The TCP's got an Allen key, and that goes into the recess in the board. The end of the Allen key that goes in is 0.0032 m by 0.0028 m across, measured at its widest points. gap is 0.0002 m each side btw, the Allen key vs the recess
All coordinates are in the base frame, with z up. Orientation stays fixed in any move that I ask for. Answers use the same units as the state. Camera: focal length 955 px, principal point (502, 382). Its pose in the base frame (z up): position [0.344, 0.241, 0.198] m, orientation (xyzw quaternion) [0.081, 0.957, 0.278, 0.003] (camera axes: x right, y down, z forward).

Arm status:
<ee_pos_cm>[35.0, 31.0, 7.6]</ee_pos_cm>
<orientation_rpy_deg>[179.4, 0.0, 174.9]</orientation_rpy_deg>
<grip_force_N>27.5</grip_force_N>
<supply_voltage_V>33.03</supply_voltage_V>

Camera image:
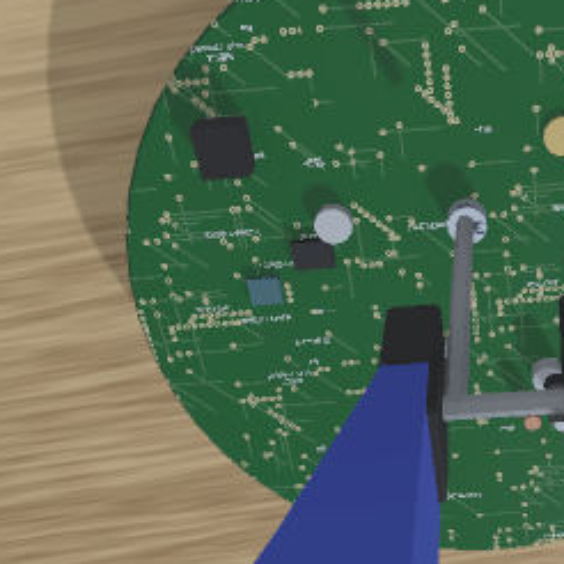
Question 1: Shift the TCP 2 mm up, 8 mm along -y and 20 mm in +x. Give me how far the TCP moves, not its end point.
[2.0, -0.8, 0.2]
